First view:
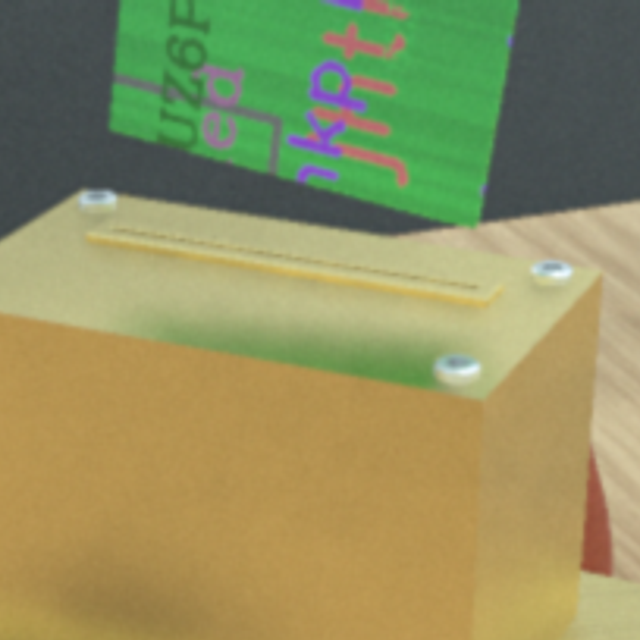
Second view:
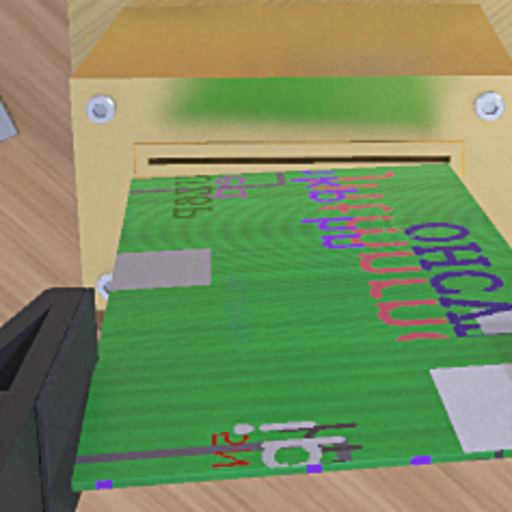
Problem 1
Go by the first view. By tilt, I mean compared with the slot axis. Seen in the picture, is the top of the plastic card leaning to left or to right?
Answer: right
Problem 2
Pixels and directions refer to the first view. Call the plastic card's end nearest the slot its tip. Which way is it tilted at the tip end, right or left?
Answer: left
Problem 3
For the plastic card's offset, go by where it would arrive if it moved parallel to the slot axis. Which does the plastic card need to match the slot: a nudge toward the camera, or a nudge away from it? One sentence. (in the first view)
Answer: It needs a nudge toward the camera.
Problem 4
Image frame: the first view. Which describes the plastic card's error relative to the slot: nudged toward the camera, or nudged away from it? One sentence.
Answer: It's nudged away from the camera.
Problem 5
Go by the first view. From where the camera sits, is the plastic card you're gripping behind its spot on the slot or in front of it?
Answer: Behind
